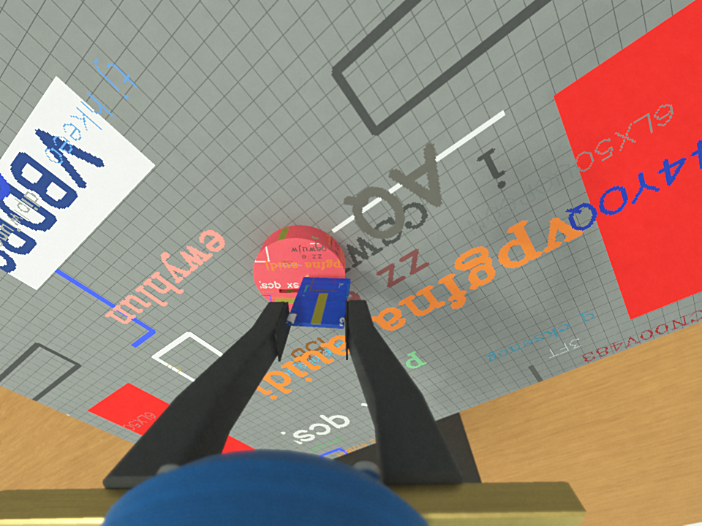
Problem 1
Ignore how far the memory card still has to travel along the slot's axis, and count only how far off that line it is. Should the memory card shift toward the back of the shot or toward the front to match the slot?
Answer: Toward the back

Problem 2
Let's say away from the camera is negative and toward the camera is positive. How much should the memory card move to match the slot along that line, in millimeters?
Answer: -14.3 mm

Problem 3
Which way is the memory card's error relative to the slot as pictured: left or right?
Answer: Right

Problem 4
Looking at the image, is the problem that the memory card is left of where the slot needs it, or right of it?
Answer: It's right of it.

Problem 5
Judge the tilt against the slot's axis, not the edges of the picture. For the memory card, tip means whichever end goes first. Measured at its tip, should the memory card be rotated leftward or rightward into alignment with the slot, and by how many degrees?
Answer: Leftward, 6°
